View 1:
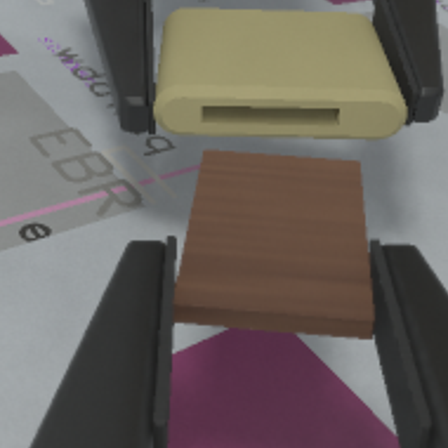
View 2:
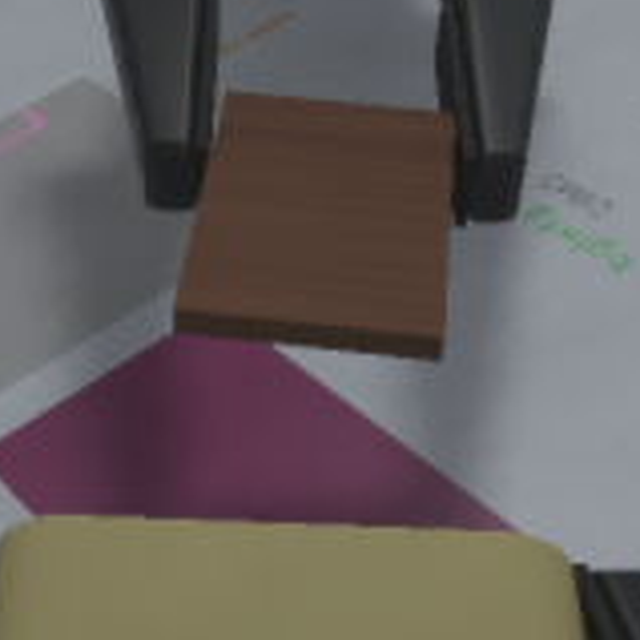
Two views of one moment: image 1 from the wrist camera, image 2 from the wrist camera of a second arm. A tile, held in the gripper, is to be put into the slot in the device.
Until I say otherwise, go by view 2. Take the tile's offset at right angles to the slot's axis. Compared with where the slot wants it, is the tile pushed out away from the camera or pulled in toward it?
Pulled in

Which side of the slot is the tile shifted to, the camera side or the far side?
The camera side, 4 mm.
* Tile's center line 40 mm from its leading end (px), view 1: (272, 320)
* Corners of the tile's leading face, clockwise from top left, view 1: (203, 148), (360, 160), (358, 177), (203, 165)
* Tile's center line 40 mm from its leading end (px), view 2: (338, 114)
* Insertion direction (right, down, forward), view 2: [-0.03, 0.65, -0.76]
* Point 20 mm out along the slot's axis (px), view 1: (276, 169)
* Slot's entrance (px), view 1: (270, 115)
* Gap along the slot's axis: 24 mm
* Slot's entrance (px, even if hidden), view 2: (308, 551)
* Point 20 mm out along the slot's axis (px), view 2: (307, 395)
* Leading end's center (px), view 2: (307, 336)
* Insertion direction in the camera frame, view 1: [-0.03, -0.38, 0.93]
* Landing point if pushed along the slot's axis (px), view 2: (308, 522)

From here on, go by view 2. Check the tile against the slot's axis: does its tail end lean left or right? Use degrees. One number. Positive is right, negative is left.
6

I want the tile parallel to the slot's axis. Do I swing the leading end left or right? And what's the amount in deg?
Right, 6°
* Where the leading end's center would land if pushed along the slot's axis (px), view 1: (272, 98)

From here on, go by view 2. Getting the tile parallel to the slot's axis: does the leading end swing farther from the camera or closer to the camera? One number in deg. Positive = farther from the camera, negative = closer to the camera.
1

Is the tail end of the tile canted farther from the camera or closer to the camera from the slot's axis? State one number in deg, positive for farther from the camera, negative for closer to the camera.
1
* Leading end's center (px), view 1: (281, 163)
